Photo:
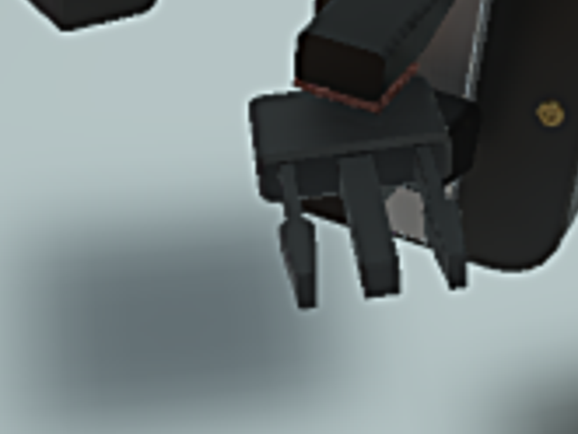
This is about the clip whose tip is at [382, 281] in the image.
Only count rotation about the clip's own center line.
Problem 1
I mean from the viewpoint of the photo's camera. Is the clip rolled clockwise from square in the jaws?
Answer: No
